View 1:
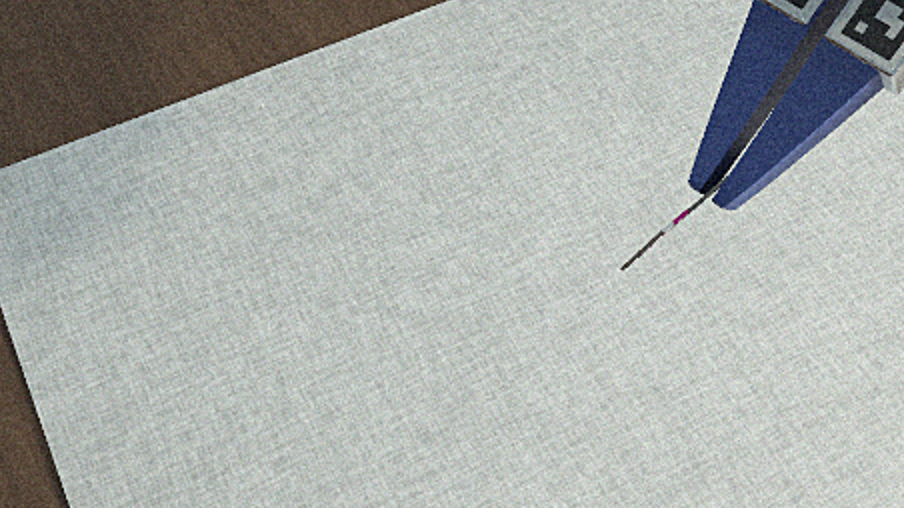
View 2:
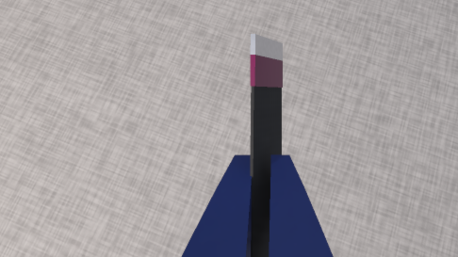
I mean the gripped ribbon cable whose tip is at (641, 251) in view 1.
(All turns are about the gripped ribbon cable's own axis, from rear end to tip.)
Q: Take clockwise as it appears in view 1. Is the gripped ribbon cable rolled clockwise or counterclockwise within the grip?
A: clockwise
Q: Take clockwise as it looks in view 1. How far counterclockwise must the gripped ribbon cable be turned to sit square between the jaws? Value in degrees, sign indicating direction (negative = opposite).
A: 17
